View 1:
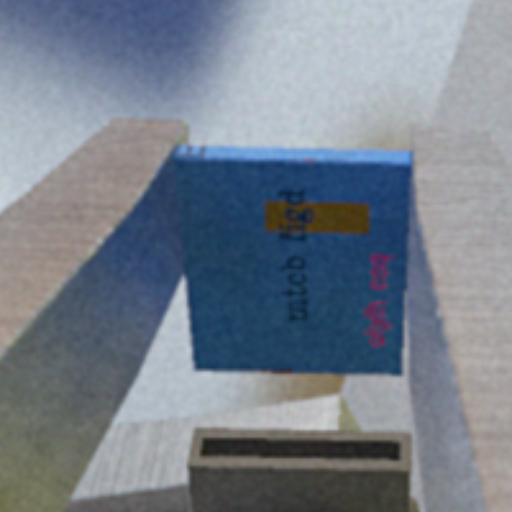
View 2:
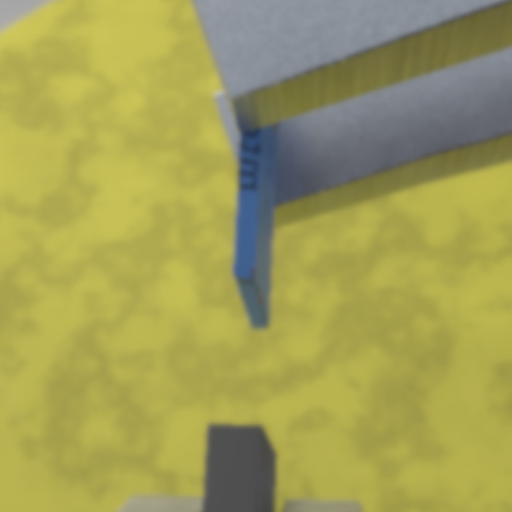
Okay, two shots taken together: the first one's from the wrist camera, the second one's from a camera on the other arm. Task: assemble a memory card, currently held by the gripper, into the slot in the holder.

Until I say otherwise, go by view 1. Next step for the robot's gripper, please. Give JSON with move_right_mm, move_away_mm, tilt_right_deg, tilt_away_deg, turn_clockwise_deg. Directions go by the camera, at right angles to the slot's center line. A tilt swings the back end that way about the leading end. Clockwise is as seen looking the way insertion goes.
{"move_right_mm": 0.0, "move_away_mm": 0.0, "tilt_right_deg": 0, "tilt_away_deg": 0, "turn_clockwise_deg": 0}
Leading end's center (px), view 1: (299, 367)
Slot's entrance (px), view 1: (301, 448)
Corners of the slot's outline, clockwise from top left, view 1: (202, 437), (401, 441), (400, 460), (199, 456)
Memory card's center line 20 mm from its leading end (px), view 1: (296, 240)
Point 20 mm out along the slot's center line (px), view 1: (298, 335)
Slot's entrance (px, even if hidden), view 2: (246, 440)
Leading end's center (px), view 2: (252, 305)
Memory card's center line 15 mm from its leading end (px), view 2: (259, 175)
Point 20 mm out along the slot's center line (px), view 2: (255, 259)
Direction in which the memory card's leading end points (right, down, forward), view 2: [-0.02, 0.98, -0.19]
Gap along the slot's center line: 15 mm
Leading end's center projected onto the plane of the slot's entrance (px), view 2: (246, 440)
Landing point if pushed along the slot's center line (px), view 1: (301, 448)
